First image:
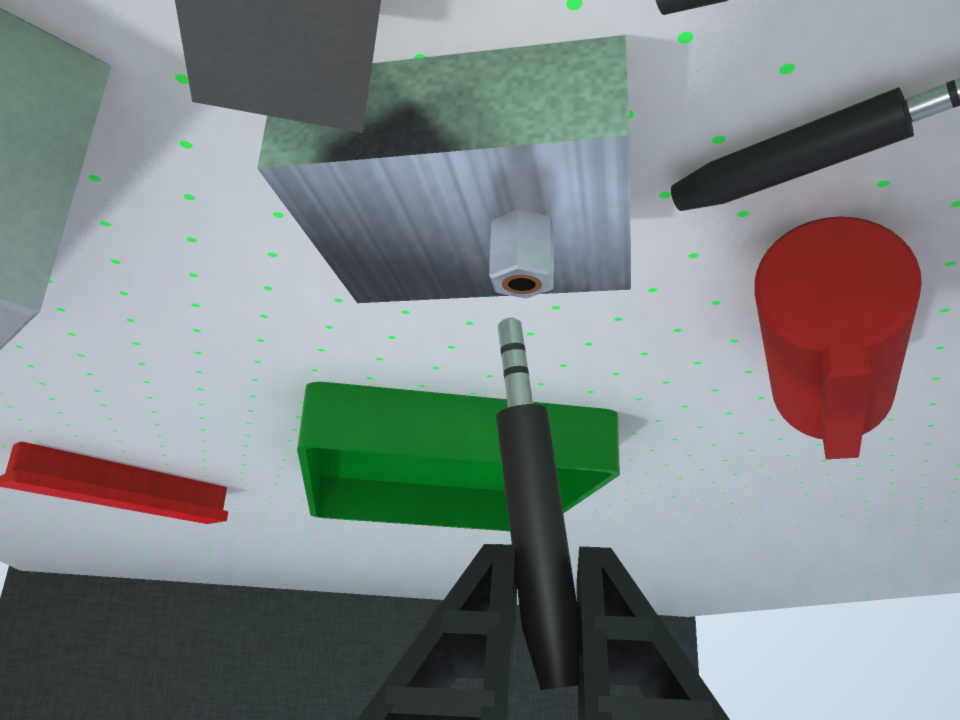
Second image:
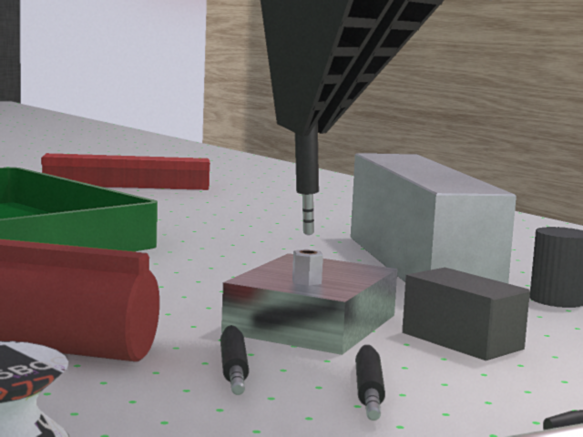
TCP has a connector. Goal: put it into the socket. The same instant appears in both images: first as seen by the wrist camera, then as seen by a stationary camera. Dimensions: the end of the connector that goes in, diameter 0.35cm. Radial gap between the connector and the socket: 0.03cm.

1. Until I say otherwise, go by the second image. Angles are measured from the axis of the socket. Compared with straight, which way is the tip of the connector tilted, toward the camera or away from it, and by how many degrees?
Away from the camera, 8°
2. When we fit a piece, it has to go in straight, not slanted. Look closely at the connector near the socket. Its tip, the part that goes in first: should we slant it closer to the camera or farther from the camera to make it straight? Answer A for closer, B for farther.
A
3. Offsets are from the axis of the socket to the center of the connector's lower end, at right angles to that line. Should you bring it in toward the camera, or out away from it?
In toward the camera
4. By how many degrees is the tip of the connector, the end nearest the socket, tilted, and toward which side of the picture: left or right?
4° to the right
